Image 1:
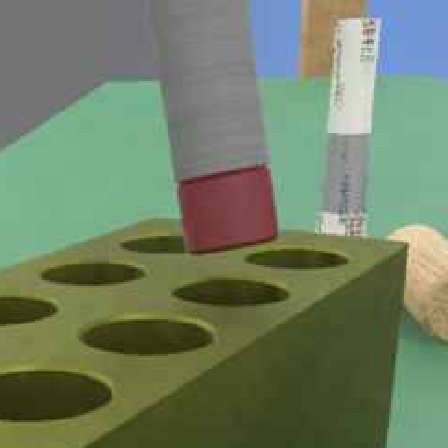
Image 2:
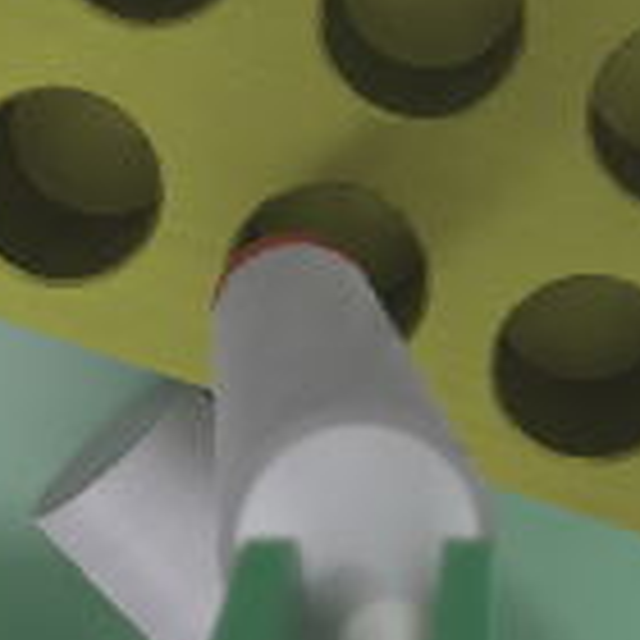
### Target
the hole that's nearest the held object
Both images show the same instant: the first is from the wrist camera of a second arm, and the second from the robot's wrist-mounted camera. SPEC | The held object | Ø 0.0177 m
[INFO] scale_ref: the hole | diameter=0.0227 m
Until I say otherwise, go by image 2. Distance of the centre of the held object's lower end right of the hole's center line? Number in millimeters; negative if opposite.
-3

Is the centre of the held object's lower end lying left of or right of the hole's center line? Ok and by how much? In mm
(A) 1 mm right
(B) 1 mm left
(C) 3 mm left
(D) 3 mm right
C

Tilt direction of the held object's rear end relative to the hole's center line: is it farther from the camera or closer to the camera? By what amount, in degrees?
Closer, 14°

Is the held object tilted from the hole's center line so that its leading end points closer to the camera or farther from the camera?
Farther

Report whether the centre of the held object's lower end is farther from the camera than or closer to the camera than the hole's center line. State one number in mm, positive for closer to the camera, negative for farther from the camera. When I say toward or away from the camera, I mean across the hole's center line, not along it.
-1
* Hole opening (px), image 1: x=231, y=290
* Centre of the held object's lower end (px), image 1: x=233, y=247
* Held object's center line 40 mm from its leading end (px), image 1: x=200, y=26
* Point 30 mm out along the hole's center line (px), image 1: x=237, y=130
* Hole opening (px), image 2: x=327, y=280
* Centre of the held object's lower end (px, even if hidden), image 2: x=291, y=309
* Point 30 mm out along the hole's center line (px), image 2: x=301, y=375
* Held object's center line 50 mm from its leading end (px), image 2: x=313, y=385
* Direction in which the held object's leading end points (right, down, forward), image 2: [-0.17, -0.05, 0.98]
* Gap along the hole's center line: 9 mm
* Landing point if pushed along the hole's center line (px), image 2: x=299, y=283
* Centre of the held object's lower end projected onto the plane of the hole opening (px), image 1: x=231, y=294

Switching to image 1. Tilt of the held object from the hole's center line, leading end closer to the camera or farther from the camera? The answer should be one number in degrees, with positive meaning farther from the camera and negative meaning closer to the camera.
-10

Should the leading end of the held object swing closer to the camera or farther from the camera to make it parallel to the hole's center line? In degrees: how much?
Farther, 10°
